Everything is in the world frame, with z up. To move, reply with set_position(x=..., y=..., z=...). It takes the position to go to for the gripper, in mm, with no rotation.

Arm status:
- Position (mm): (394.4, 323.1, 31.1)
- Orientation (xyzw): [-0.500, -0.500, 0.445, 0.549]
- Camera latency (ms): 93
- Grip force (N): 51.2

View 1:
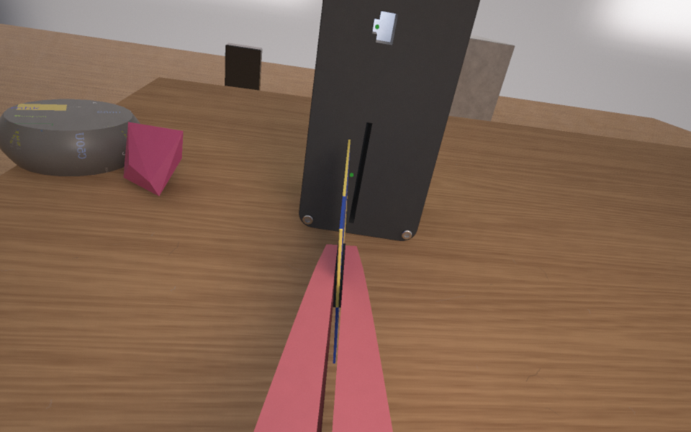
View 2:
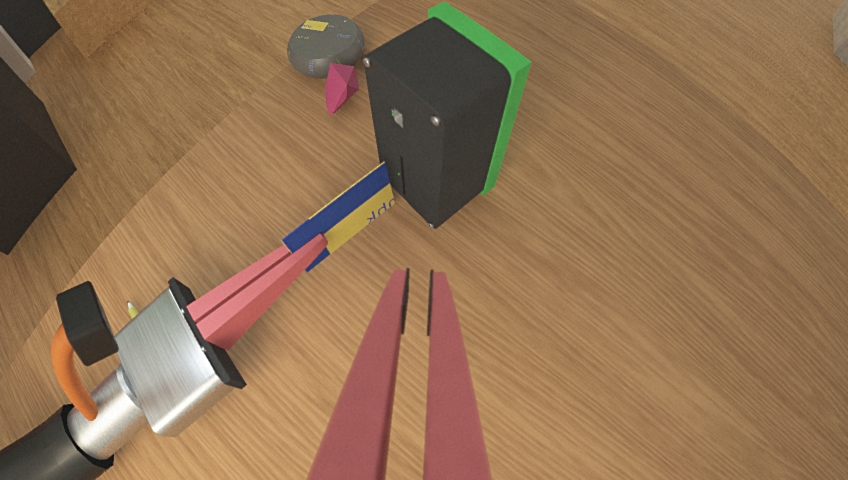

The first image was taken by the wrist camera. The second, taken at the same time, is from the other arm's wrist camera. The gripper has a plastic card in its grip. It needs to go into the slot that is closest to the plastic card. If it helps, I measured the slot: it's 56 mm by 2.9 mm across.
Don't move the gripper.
set_position(x=394.4, y=323.1, z=31.1)
